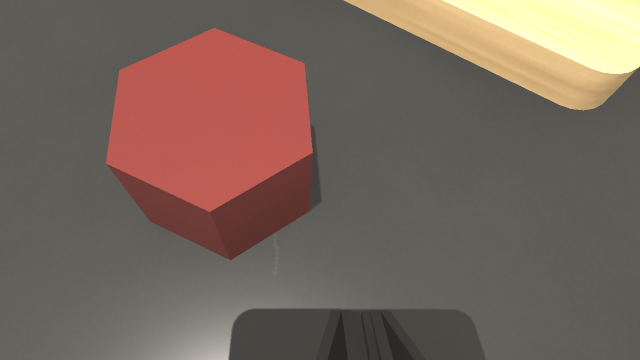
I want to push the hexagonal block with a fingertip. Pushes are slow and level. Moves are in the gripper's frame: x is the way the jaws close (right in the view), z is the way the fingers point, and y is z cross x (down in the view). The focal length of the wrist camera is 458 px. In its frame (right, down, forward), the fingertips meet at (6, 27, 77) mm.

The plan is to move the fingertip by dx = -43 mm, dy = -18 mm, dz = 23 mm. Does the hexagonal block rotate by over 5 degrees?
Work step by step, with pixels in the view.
The push goes from (358, 339) to (131, 182).
In the view, it goes mostly left.
The center of mass is at (222, 146).
The push's line passes below the center of mass.
Pushing left, below the center of mass, turns it clockwise.
Answer: Yes.
